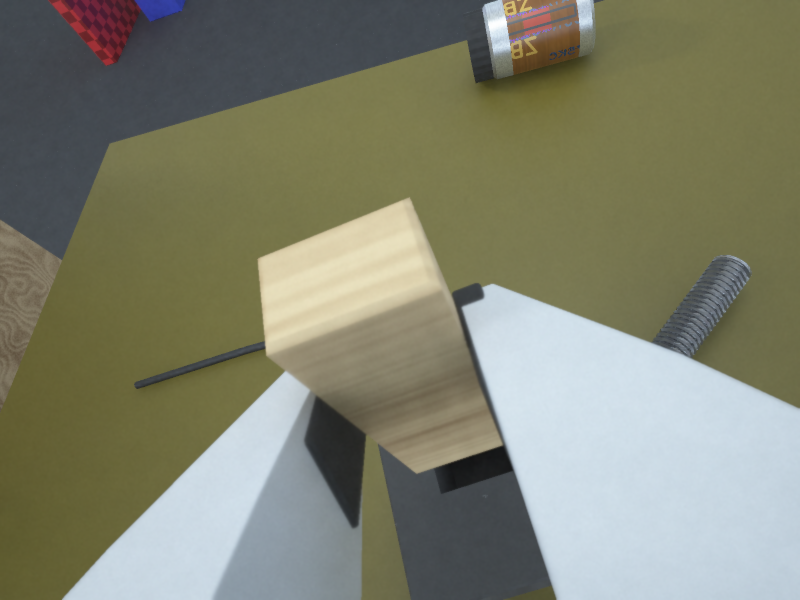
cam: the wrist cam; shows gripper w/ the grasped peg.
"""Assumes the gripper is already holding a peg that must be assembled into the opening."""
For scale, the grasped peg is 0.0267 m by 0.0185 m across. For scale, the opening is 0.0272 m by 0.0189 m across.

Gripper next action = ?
It's lined up and straight, so slide it straight in.
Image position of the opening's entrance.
(471, 452)
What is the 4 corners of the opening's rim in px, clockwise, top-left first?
(425, 438), (500, 413), (521, 468), (441, 494)
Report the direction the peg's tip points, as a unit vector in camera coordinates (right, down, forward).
[0.29, 0.49, 0.82]
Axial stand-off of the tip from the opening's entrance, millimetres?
30 mm
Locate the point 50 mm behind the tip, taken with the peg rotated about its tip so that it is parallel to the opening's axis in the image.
(403, 357)
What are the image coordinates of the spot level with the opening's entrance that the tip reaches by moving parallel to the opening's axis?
(472, 452)
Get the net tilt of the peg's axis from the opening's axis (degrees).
0°
